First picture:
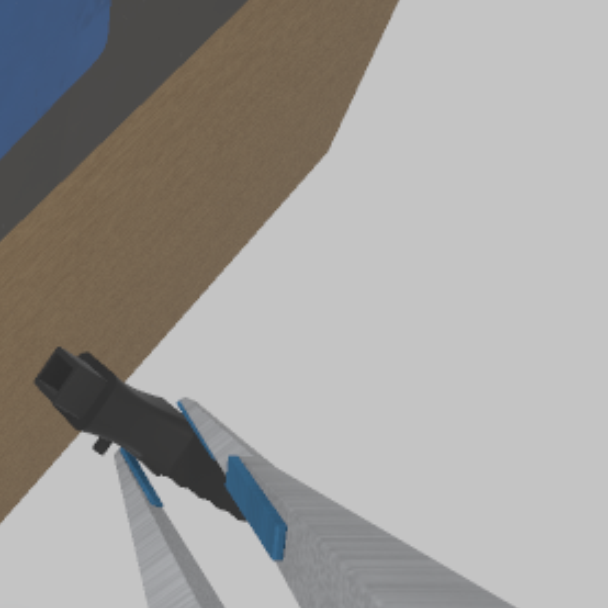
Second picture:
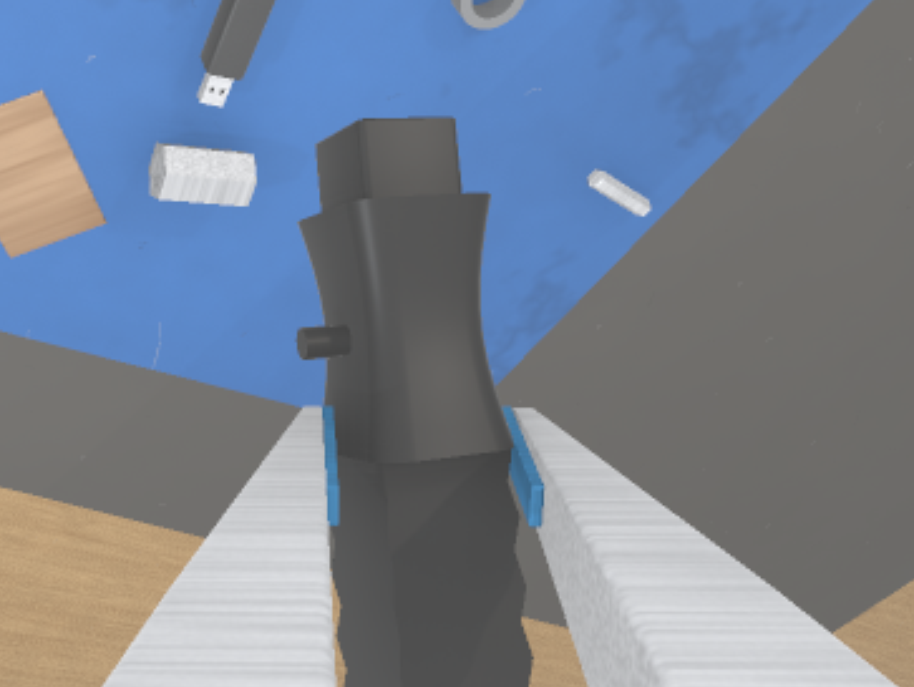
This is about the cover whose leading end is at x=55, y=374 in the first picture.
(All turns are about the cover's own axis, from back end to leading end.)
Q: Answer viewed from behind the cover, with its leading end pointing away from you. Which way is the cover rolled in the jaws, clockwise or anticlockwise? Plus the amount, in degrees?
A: 18 degrees clockwise
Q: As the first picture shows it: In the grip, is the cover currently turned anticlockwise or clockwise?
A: anticlockwise
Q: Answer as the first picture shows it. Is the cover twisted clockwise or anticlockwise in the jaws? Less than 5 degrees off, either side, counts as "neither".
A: anticlockwise
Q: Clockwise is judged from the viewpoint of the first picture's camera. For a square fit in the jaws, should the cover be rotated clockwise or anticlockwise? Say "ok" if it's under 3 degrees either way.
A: clockwise
